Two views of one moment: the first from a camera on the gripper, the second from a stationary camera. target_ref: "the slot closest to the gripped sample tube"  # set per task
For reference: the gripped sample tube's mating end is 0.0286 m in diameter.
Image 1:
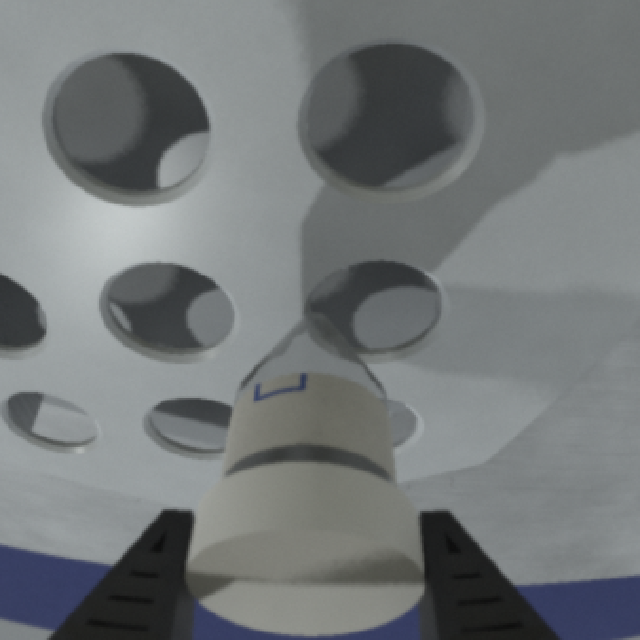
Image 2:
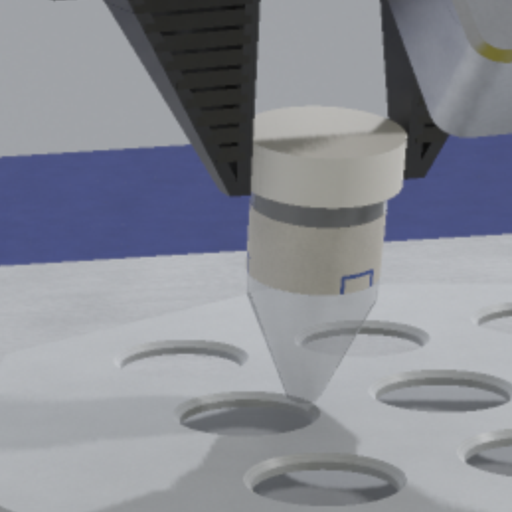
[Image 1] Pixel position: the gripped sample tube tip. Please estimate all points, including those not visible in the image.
[314, 326]
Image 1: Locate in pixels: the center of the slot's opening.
[377, 316]
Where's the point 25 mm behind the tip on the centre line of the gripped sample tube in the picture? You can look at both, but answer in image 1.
[311, 408]
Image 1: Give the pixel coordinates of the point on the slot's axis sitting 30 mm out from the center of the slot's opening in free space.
[387, 431]
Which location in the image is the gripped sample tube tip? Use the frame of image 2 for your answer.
[302, 396]
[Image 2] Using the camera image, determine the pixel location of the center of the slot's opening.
[246, 412]
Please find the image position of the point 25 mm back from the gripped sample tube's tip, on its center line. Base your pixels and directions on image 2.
[310, 294]
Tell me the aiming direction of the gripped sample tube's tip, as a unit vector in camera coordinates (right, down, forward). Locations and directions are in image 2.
[0.02, 0.91, 0.41]
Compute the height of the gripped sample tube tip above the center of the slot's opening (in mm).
2
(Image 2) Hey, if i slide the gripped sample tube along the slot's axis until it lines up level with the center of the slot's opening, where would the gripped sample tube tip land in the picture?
[303, 405]
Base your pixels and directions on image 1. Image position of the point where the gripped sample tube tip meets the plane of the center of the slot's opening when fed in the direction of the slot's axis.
[314, 319]
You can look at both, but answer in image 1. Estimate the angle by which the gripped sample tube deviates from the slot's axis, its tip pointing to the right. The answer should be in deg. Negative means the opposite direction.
1
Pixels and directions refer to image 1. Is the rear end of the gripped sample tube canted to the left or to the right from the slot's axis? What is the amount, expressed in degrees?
1 deg left
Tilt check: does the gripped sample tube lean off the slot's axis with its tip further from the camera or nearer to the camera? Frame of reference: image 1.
further
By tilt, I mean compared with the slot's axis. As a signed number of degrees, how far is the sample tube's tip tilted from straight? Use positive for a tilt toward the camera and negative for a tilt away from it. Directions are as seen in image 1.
-9°
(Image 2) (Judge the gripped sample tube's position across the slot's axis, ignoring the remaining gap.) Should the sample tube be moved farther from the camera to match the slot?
No
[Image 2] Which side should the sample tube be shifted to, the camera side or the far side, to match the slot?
The camera side, 6 mm.
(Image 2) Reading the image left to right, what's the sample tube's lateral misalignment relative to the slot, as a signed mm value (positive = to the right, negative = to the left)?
+12 mm
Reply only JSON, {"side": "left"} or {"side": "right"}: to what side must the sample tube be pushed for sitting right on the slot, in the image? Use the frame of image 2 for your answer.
{"side": "left"}
